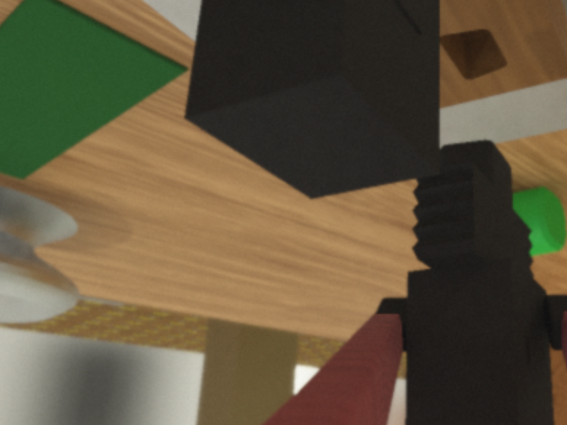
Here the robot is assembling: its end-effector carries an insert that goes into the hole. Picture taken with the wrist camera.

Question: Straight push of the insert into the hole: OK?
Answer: Yes. It's lined up and straight, so push it straight in.
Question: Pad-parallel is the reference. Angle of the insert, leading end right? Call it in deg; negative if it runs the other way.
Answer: 0
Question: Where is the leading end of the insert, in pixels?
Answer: (477, 158)
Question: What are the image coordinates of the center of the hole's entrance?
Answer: (475, 54)
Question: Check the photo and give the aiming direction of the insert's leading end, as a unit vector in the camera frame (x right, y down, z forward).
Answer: [0.00, -0.95, 0.31]
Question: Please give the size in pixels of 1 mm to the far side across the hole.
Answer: 2.6
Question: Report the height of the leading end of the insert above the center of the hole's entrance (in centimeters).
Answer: 2.73 cm
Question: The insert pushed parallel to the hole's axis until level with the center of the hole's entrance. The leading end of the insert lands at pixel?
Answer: (475, 54)
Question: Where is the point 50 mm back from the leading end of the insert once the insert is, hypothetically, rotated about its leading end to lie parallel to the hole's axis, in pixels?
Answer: (483, 386)
